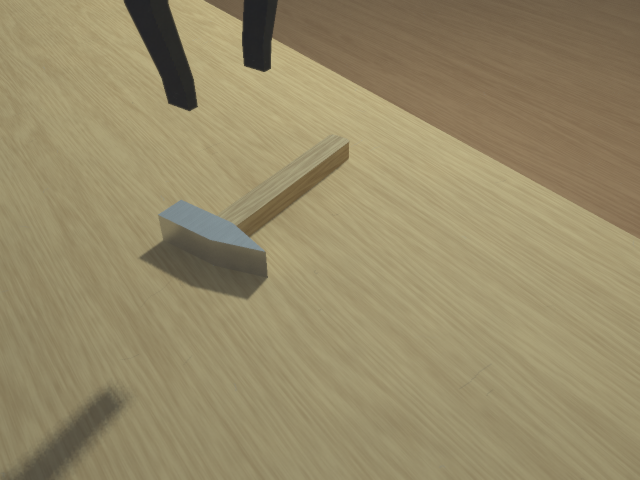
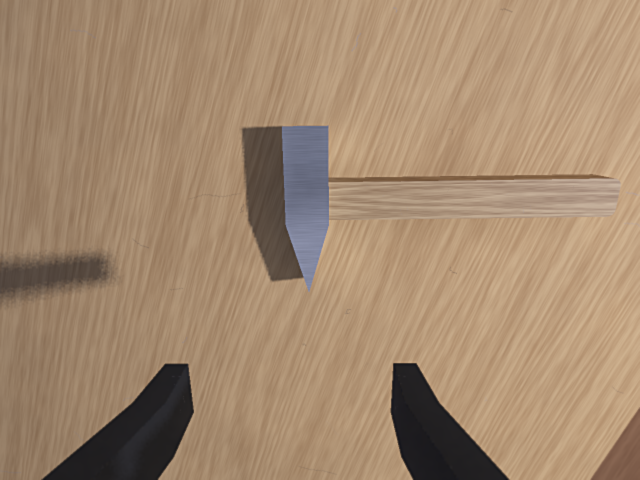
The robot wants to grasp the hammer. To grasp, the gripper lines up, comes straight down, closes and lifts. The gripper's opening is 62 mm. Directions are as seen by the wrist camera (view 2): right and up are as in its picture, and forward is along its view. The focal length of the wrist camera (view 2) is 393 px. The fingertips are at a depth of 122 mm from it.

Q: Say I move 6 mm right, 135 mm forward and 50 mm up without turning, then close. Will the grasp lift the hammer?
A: Yes.
